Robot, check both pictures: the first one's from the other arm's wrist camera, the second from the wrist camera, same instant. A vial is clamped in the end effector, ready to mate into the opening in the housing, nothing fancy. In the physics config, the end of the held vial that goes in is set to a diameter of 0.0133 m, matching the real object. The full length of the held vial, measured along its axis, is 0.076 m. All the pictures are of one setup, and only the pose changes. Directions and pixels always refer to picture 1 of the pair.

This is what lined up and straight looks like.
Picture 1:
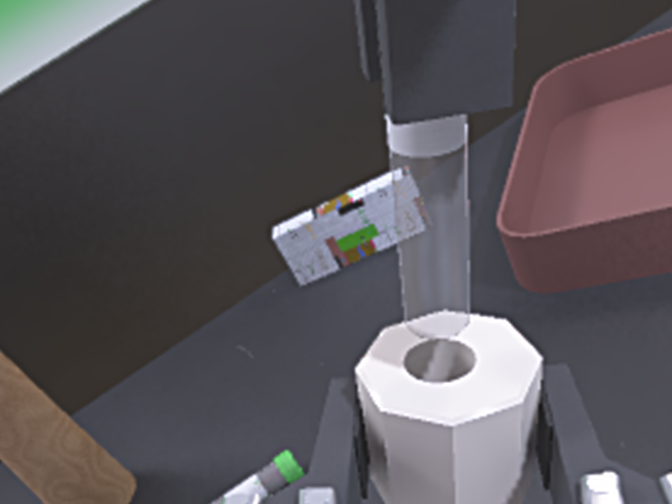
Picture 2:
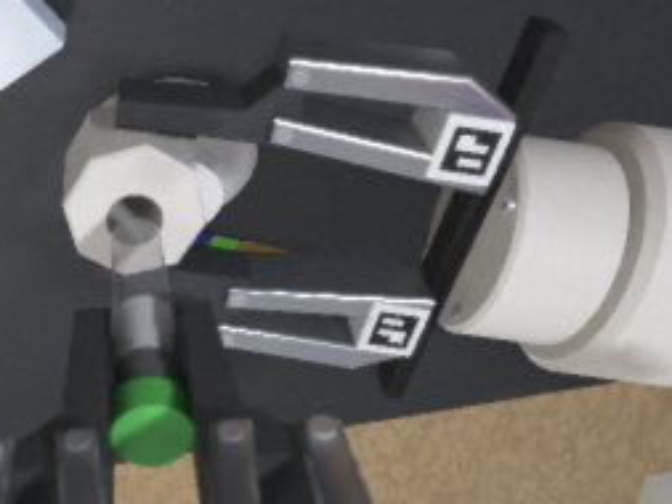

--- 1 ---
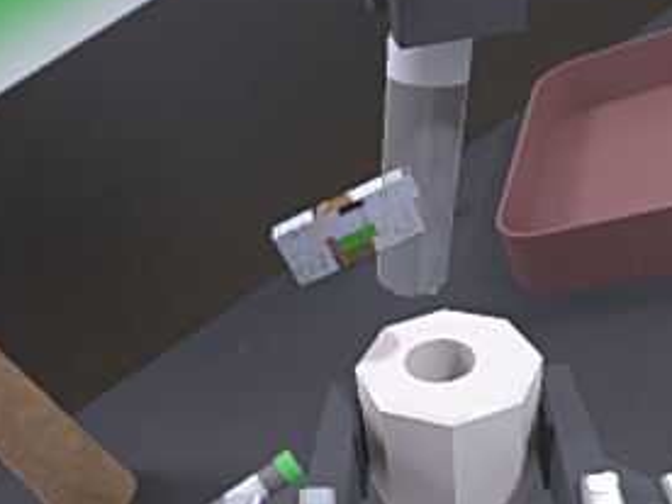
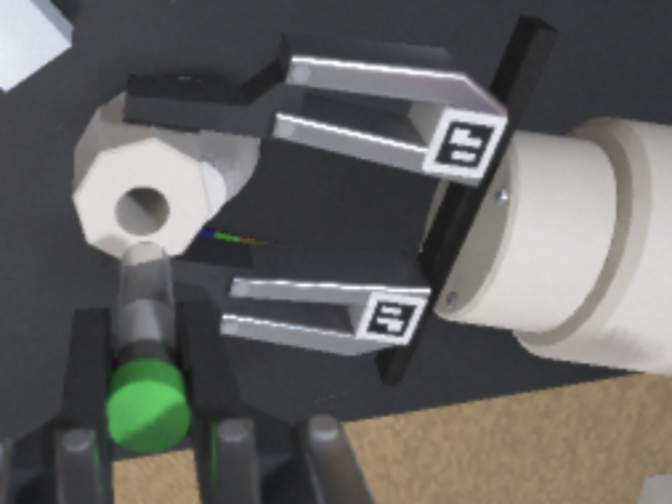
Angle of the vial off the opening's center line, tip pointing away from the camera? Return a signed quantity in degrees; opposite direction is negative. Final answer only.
-4
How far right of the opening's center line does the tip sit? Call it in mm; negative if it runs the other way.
-4.8
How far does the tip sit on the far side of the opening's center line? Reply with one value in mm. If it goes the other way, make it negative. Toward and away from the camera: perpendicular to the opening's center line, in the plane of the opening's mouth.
-0.7
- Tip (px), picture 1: (410, 281)
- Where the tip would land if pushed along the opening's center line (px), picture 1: (417, 363)

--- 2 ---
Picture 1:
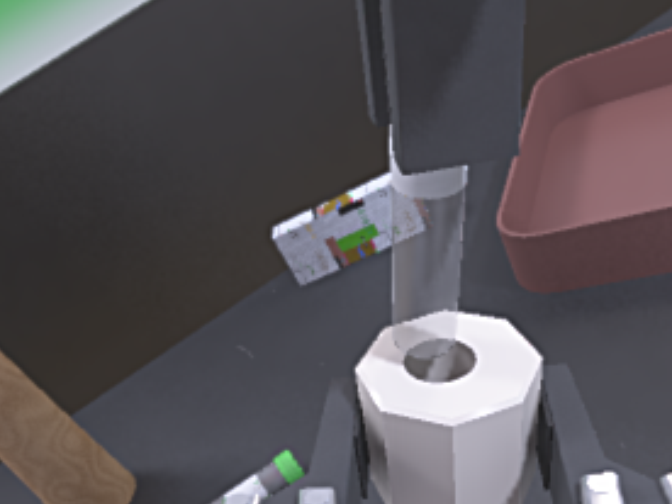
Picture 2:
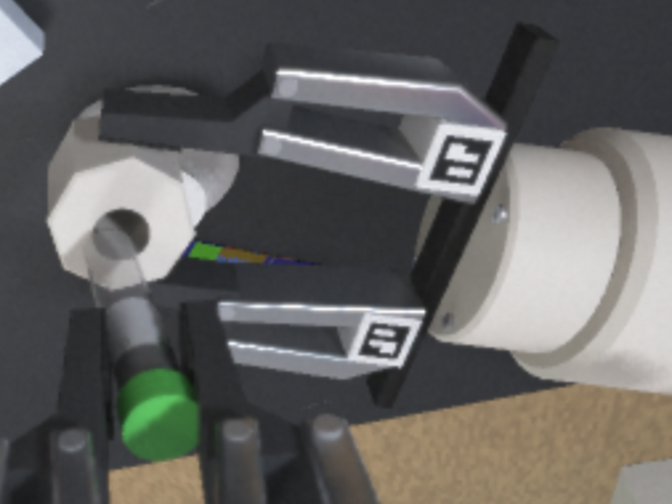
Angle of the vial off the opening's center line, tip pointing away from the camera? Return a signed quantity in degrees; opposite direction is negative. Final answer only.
+5
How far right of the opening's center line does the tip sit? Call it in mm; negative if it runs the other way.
-3.0
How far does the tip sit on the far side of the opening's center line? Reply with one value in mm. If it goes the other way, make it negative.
+3.4
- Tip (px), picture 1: (424, 340)
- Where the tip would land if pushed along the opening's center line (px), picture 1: (425, 351)

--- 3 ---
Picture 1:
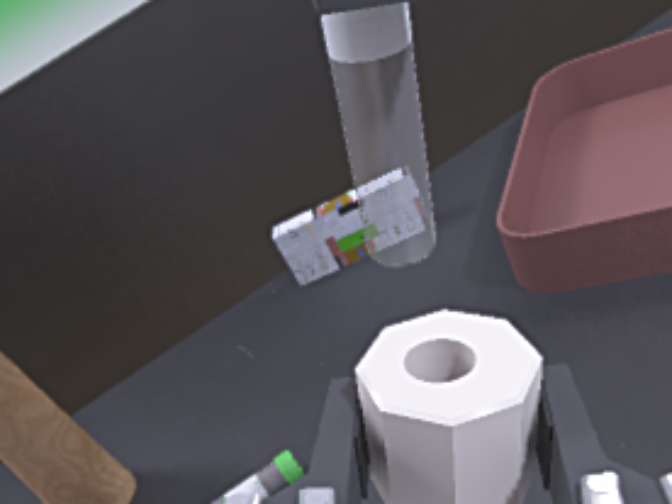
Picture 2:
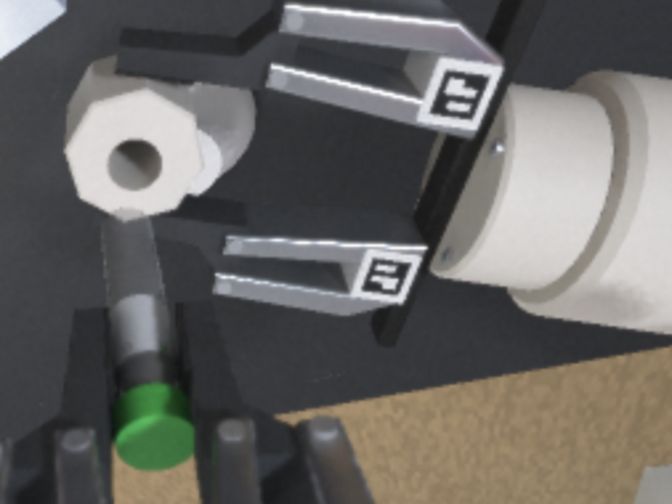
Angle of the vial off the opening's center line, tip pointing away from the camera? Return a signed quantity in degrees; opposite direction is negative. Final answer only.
+3
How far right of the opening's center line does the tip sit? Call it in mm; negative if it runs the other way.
-5.9
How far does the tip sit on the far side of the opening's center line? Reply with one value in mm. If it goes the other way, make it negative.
+2.4
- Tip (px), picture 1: (402, 249)
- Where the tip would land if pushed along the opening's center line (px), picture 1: (411, 355)

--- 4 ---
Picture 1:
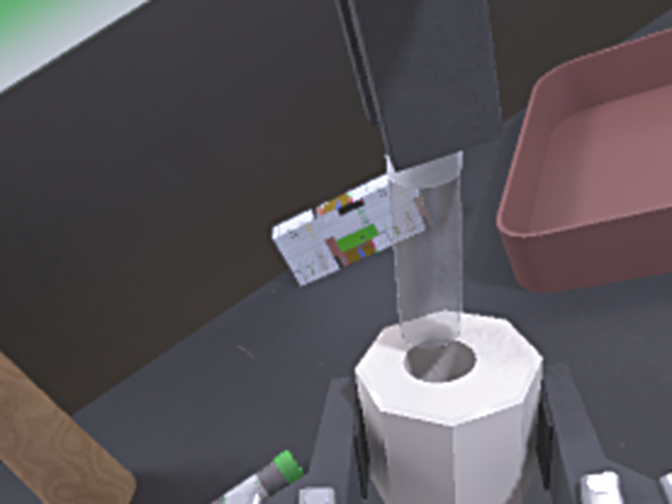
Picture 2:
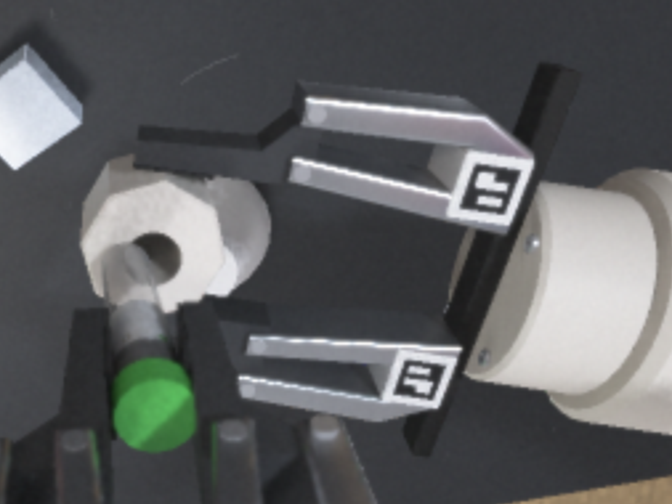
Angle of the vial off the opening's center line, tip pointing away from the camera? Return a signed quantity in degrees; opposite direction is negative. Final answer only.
+3
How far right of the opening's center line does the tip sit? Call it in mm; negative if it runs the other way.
-1.6
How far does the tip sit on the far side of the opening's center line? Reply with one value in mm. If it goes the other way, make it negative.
+7.5
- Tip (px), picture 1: (430, 331)
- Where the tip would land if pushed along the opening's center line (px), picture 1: (431, 340)
